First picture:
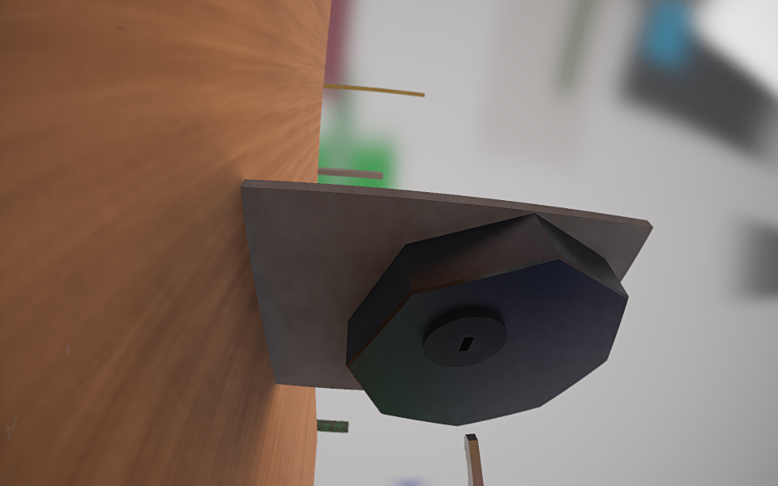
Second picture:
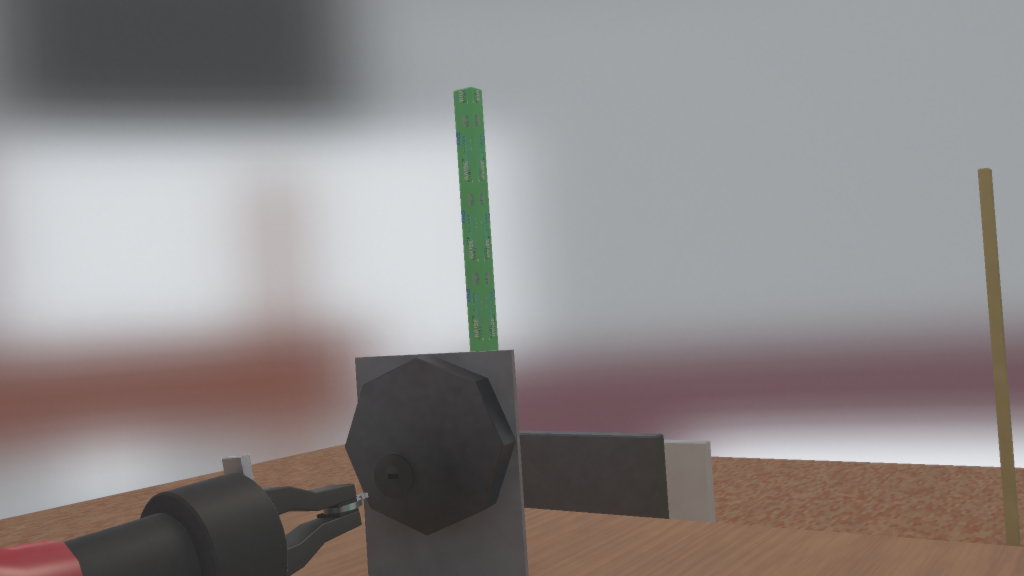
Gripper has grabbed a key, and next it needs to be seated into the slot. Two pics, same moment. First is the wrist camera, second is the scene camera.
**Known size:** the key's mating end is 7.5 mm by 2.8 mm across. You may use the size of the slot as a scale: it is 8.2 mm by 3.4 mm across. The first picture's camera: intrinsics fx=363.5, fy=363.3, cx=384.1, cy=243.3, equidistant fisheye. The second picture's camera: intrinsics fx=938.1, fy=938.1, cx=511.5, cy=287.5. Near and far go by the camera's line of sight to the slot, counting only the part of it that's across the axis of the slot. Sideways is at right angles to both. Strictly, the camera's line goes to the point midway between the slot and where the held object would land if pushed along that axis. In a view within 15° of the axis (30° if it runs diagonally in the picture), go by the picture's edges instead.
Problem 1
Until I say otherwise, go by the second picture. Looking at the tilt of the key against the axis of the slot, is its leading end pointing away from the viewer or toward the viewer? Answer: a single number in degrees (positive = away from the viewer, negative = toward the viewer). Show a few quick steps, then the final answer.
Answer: If it were straight, the key would be seen about 33° from end-on
It's seen about 31° from end-on
Its back end leans 33 - 31 = 2° toward the viewer, so its leading end points away from the viewer
So: 2
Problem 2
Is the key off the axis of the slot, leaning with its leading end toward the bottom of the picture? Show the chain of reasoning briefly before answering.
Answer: Leading end at (366, 494)
30 mm back along its center line: (343, 505)
If it were straight, that would be at (342, 504)
The difference has a component of 1.6 px toward the bottom of the picture
At about 1.61 px/mm, that's 1.6 / 1.61 = 1.0 mm
Its back end leans asin(1.0 / 30) = 2° that way, so its leading end points toward the top of the picture
So: no
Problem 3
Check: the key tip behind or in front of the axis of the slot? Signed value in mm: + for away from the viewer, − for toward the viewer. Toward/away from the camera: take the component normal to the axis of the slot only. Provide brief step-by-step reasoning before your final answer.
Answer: The second picture: leading end at (366, 494), slot at (393, 476)
The first picture: leading end at (469, 435), slot at (466, 344)
Let g be the gap along the axis, d the offset away from the second picture's camera, and s the offset downward in the second picture
s ≈ 4.4 mm
In the second picture it looks 20.0 mm out along the axis: 0.51 g + 0.86 d - 0.01 s = 20.0
In the first picture it looks 26.9 mm out along the axis: 0.83 g - 0.55 d - 0.04 s = 26.9
Solving: g = 34.5 mm, d = 2.8 mm
So: 2.8
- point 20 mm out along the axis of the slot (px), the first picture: (476, 394)
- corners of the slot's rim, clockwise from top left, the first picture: (464, 337), (474, 337), (467, 350), (458, 350)
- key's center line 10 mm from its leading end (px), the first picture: (473, 466)
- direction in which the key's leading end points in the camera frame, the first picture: [0.00, -0.65, 0.76]
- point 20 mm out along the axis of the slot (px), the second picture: (378, 482)
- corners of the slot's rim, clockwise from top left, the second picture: (387, 474), (398, 474), (398, 479), (388, 479)
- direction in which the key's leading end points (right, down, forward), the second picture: [0.34, -0.03, 0.94]
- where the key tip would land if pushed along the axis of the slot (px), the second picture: (392, 484)
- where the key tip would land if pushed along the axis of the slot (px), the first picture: (453, 342)
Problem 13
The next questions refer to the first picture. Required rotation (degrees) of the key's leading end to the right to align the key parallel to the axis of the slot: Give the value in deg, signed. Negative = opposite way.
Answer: -2
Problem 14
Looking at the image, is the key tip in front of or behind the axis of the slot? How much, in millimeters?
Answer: 3.0 mm in front
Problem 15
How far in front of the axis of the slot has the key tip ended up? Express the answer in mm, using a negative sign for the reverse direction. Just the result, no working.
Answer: 3.0
